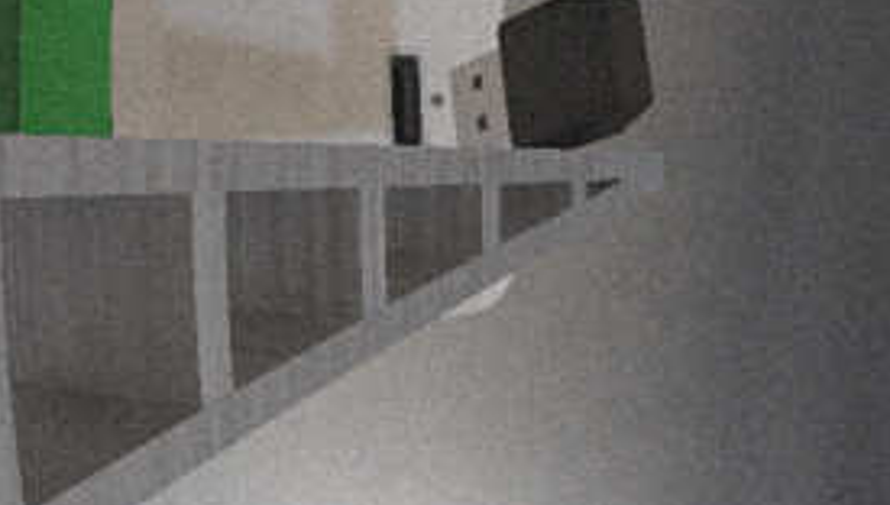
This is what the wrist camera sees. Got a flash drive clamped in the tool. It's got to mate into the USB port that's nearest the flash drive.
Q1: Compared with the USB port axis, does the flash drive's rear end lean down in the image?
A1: No
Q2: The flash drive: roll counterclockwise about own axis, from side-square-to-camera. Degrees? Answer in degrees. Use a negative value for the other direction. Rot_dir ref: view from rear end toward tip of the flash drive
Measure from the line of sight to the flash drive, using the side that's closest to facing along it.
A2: -19
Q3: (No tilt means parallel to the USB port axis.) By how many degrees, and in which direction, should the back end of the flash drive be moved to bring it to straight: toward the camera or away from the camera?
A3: 9°, toward the camera
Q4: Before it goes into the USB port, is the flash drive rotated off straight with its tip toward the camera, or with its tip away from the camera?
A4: It's rotated with its tip toward the camera.
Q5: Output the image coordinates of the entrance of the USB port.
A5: [406, 100]
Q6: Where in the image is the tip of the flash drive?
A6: [464, 115]
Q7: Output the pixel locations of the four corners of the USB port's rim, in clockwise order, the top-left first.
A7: [389, 54], [419, 56], [423, 145], [393, 145]
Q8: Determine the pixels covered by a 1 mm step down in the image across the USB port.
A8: 7.3
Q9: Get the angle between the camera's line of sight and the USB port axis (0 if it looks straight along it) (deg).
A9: 32
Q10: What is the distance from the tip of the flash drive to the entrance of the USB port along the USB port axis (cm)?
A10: 1.37
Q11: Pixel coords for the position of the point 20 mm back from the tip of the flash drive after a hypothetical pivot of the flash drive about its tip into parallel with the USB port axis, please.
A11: [554, 92]
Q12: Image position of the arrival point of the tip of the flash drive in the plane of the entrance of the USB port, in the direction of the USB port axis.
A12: [412, 129]
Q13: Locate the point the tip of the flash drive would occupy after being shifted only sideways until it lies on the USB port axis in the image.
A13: [457, 84]
